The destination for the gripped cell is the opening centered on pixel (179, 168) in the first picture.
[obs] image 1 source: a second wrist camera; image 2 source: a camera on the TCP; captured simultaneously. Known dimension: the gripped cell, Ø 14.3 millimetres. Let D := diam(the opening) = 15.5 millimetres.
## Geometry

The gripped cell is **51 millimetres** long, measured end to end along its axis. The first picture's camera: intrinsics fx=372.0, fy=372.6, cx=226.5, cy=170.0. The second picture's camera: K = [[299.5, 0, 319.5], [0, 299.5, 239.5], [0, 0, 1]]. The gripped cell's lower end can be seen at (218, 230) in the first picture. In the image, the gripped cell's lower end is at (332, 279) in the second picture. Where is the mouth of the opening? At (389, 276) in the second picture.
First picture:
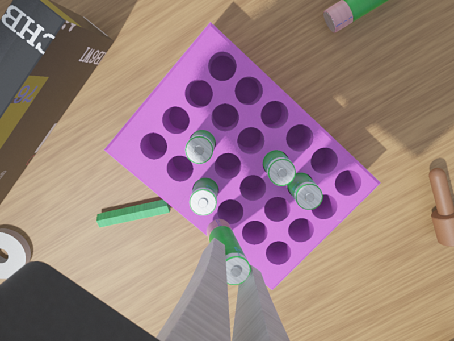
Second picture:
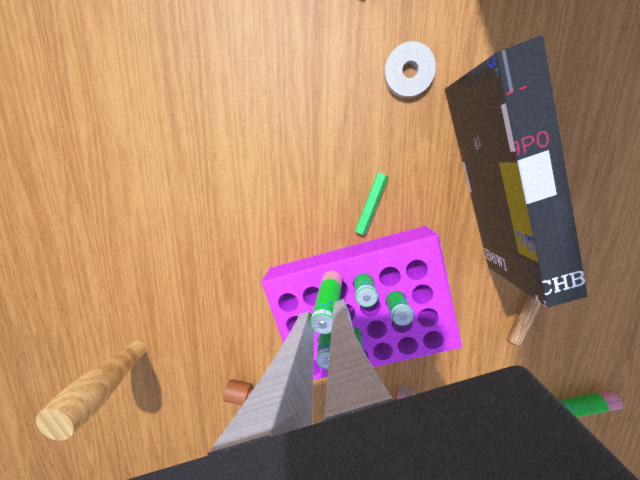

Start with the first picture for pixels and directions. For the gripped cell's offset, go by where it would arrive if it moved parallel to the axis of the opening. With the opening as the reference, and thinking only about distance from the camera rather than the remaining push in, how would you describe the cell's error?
Further from the camera than the target

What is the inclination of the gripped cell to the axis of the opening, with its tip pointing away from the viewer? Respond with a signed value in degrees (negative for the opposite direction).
3

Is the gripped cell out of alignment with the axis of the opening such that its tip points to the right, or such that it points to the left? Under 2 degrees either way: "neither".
left

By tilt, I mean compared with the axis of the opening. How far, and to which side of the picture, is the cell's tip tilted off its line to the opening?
10° to the left
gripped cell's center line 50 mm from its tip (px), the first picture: (235, 271)
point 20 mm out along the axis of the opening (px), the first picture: (175, 176)
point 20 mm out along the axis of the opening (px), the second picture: (395, 287)
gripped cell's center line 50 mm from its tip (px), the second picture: (322, 324)
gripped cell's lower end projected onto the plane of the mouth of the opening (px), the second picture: (332, 276)
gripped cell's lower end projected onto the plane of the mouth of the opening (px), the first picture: (218, 226)

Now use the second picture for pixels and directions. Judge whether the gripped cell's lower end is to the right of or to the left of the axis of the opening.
left

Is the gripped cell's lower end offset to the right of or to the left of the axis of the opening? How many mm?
left, 41 mm
